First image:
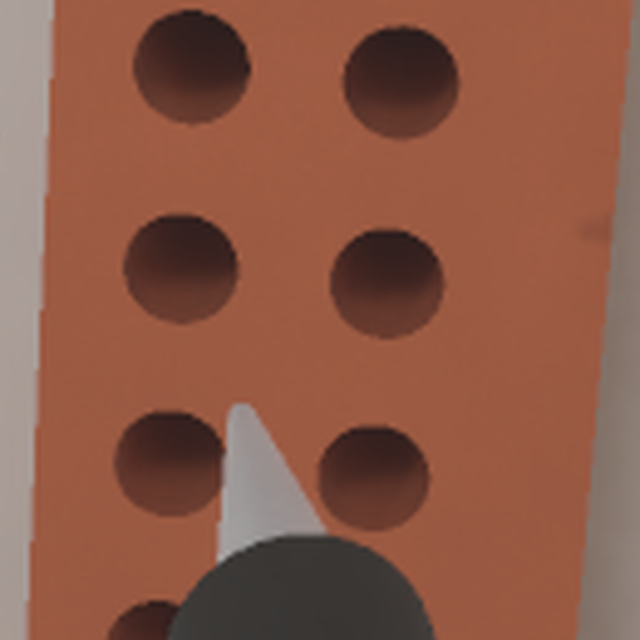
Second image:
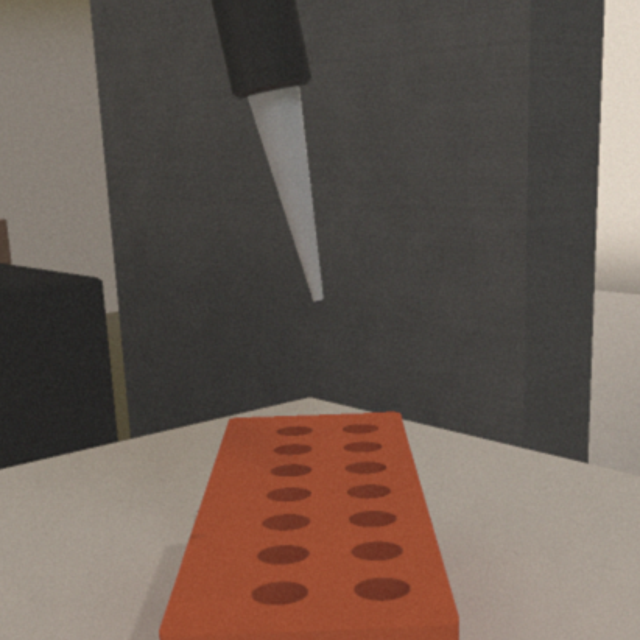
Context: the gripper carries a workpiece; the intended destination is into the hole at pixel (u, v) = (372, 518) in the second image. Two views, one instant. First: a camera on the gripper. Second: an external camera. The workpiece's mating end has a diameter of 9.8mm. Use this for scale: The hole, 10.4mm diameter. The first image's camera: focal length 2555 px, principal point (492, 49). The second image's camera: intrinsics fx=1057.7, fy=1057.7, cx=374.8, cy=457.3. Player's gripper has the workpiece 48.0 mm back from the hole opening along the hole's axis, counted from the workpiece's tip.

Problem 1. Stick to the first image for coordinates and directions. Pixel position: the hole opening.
(181, 268)
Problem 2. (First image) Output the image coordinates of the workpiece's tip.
(241, 416)
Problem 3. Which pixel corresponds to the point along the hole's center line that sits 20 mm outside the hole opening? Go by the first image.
(152, 338)
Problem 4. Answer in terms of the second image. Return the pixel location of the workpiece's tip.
(318, 299)
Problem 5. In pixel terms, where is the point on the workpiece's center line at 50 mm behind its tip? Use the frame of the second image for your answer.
(260, 33)
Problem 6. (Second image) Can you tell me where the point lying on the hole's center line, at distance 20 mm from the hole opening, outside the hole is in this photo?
(370, 429)
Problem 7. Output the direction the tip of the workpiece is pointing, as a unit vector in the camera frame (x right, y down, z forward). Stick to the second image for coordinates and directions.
[0.19, 0.93, 0.30]
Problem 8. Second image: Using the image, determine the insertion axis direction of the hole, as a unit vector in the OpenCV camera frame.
[0.02, 0.96, 0.29]
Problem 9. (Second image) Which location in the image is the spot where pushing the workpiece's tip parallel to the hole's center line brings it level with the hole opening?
(327, 527)
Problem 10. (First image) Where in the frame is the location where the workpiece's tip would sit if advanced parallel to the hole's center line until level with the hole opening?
(292, 233)
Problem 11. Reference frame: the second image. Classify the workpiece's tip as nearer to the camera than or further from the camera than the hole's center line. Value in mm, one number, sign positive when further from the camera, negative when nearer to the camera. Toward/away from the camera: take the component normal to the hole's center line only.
-4.2
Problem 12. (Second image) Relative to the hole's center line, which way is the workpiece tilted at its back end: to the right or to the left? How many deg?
Left, 10 deg
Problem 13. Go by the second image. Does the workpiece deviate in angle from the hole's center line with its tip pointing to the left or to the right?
Right
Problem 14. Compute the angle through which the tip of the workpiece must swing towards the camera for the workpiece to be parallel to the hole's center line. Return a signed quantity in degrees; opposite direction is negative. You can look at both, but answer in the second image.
1
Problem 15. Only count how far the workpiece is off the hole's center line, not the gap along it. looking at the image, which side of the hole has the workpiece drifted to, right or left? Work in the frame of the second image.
left
